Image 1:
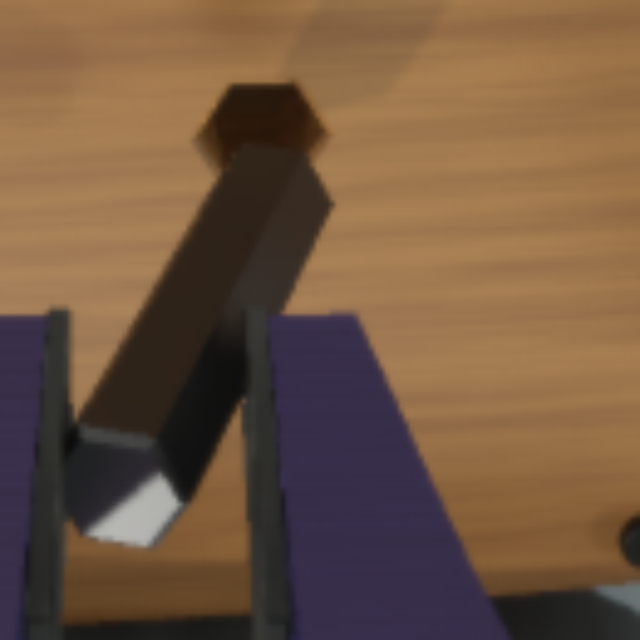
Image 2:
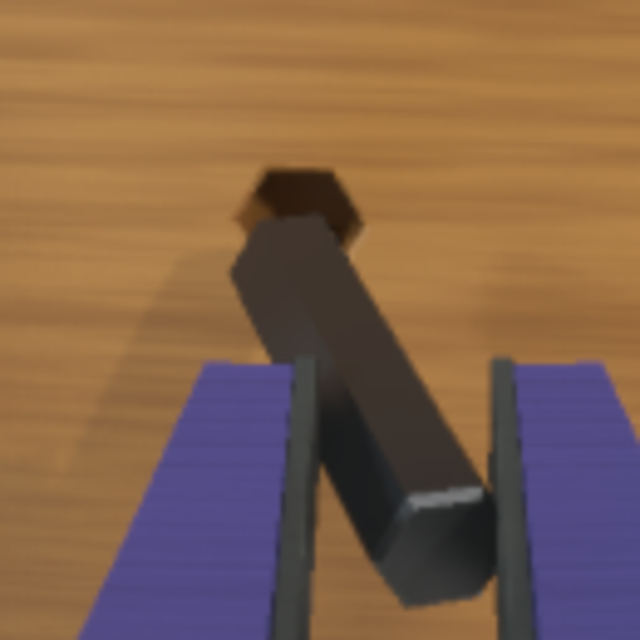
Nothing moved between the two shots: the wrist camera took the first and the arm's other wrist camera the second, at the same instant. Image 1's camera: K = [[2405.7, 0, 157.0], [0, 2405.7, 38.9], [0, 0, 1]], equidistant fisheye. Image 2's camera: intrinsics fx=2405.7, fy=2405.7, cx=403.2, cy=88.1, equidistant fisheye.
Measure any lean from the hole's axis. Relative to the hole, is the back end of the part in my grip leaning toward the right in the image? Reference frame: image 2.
Yes
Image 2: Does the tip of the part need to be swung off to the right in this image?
Yes.
